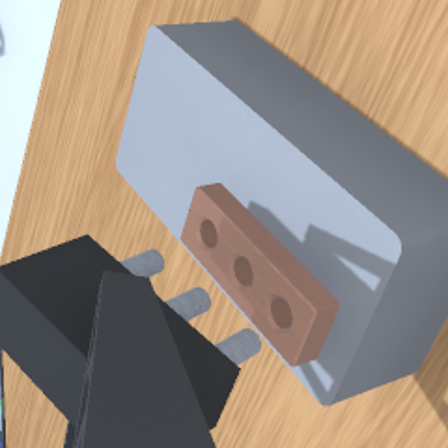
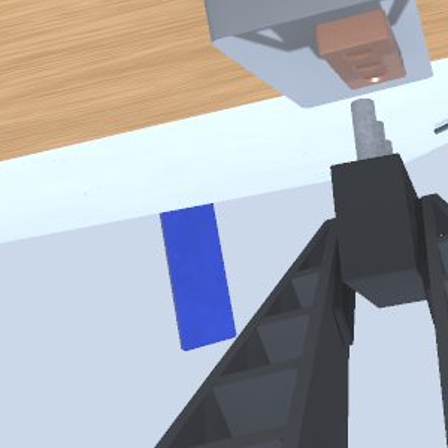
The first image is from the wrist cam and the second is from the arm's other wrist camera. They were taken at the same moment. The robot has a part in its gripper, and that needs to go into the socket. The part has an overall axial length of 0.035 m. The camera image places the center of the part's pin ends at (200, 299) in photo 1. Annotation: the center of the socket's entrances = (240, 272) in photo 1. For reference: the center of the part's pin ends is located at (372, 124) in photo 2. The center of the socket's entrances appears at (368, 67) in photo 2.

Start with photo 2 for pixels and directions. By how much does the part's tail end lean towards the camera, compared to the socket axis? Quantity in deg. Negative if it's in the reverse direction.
13
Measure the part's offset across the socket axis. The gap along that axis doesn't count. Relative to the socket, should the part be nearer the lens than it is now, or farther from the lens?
Farther
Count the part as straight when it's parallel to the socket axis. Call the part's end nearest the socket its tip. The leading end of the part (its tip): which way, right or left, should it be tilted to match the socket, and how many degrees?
Left, 5°
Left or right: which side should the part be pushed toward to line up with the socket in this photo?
right
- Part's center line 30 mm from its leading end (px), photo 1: (82, 358)
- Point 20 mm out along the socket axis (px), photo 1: (157, 293)
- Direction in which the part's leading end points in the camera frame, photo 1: [0.70, -0.15, 0.70]
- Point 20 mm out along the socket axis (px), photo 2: (388, 152)
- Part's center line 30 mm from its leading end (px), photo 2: (391, 263)
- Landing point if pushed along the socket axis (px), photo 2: (358, 63)
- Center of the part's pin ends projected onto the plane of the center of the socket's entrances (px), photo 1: (258, 283)
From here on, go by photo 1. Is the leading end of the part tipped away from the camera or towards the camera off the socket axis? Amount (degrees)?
Away, 11 degrees
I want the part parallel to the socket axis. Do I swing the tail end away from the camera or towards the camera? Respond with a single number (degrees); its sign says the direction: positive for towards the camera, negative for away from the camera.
-11
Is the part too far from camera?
No
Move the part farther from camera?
Yes
